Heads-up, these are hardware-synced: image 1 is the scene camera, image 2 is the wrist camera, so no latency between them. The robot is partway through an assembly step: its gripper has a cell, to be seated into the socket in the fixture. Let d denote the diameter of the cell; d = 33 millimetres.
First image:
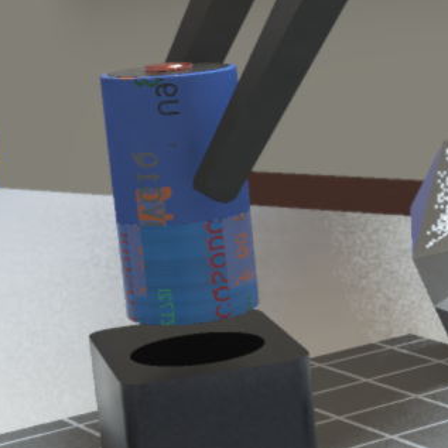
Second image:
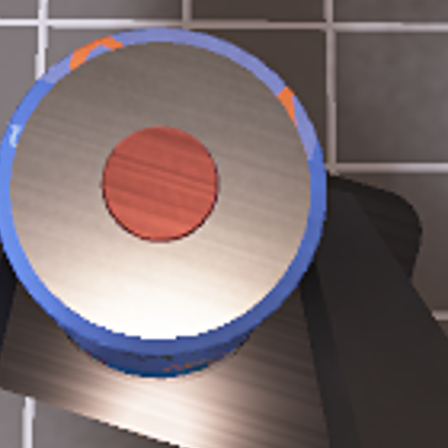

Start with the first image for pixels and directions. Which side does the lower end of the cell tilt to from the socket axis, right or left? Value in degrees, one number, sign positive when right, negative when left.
0
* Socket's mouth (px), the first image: (197, 348)
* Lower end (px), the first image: (193, 310)
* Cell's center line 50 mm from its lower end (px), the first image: (173, 114)
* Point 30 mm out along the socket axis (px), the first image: (185, 233)
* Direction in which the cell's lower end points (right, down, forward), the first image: [0.06, 0.98, 0.20]
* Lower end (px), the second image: (158, 264)
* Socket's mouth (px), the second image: (158, 273)
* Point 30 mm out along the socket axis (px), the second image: (159, 245)
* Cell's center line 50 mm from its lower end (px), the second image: (159, 204)
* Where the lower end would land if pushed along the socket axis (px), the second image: (158, 272)
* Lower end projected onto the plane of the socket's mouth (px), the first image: (197, 348)
